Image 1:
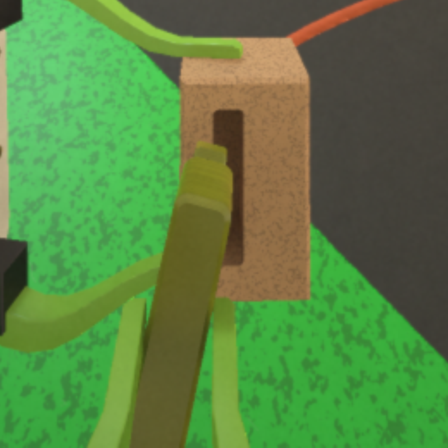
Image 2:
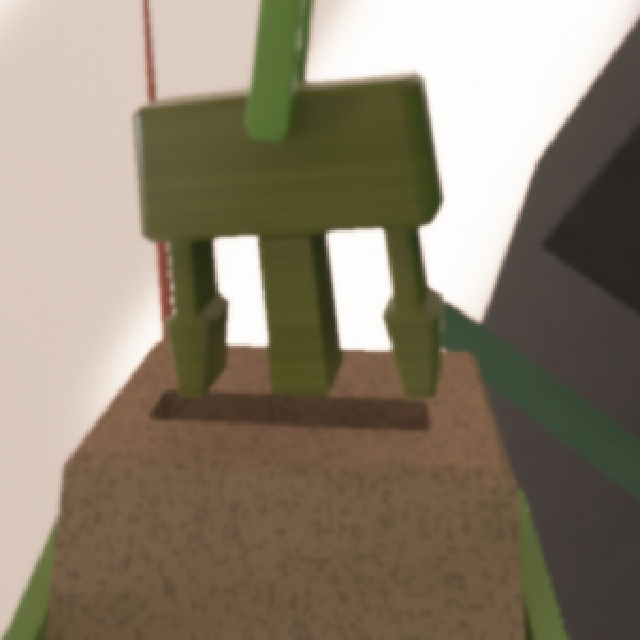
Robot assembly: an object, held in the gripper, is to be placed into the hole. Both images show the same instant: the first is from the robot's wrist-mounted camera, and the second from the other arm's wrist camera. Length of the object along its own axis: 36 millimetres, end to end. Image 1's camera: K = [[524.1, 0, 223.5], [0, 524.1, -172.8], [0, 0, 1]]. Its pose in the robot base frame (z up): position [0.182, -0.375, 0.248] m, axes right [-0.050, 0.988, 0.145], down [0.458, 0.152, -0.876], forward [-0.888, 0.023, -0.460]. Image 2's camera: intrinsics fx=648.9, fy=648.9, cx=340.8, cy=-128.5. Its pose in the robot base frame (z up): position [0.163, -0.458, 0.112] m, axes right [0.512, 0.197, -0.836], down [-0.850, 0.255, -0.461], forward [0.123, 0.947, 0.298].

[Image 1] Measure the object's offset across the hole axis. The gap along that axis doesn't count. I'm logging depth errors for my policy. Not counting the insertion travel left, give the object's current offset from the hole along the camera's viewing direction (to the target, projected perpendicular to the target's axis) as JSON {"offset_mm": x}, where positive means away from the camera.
{"offset_mm": 3}
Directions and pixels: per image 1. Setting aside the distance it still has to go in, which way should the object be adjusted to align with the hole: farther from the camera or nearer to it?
Nearer
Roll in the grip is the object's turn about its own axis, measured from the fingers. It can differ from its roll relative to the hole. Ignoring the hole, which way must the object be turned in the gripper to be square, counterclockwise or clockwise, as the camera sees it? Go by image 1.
It must be turned counterclockwise in the gripper.
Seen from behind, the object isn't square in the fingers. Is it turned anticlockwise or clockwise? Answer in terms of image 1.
clockwise
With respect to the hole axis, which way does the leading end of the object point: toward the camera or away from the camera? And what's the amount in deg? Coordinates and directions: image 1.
away, 9°
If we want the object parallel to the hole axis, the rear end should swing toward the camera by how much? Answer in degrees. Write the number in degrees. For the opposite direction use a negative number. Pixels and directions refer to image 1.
-9
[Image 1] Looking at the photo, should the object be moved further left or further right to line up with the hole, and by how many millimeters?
Further right, 8 mm
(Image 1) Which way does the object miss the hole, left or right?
left
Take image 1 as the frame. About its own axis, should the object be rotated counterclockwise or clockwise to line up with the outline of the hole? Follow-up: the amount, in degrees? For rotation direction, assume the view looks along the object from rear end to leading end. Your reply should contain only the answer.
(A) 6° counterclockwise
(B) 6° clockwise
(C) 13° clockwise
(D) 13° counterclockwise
D
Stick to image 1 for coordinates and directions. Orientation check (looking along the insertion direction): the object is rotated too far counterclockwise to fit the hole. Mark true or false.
False
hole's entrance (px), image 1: (228, 187)
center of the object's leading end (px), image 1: (195, 220)
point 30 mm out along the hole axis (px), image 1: (234, 287)
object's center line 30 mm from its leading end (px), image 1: (180, 310)
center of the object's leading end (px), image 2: (309, 380)
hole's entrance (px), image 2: (291, 409)
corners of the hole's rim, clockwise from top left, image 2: (165, 389), (426, 400), (431, 431), (146, 419)
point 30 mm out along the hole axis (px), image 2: (297, 170)
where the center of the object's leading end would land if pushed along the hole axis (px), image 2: (308, 444)
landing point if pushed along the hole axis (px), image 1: (196, 200)
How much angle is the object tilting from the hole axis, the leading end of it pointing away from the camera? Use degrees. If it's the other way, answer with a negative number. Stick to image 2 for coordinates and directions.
+3
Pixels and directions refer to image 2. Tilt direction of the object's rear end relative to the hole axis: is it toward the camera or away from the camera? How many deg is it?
toward, 3°
